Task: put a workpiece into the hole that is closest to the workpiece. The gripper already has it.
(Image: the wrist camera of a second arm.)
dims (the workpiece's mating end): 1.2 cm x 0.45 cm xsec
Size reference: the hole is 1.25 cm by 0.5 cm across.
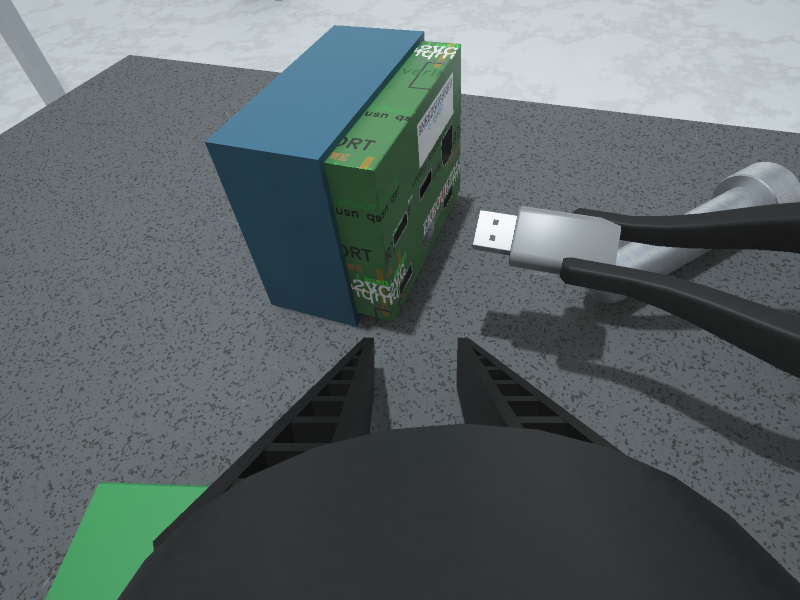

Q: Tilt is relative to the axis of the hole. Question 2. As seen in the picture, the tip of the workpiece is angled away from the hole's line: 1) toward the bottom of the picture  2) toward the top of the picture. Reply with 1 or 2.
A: 1
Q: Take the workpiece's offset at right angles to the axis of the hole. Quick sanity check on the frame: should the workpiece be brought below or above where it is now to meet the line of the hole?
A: Below
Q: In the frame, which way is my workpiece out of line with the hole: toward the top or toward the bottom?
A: top
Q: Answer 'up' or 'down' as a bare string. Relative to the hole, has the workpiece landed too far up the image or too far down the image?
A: up
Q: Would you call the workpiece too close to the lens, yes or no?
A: Yes
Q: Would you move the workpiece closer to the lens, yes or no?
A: No
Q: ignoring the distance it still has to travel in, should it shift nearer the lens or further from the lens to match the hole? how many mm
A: further from the lens, 2.8 mm
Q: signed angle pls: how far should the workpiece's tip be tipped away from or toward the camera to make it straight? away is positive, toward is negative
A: +5°
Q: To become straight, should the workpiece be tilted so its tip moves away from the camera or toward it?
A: It should be tilted so its tip moves away from the camera.
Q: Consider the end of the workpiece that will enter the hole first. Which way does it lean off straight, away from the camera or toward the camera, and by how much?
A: Toward the camera, 5°
